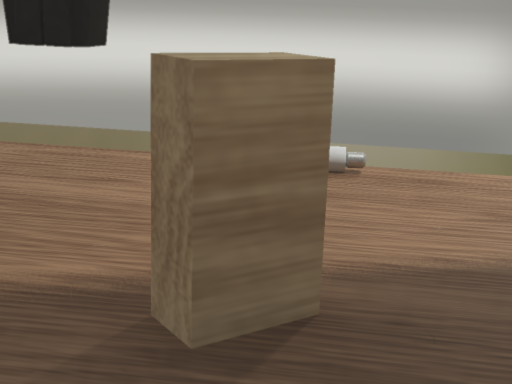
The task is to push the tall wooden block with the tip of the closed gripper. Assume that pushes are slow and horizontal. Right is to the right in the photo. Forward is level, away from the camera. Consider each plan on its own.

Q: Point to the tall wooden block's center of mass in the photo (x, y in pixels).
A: (239, 191)

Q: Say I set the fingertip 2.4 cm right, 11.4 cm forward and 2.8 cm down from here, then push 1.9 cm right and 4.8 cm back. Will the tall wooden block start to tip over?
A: Yes.

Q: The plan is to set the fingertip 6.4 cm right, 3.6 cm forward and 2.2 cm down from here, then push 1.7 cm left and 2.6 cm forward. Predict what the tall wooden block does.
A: It starts to tip over.
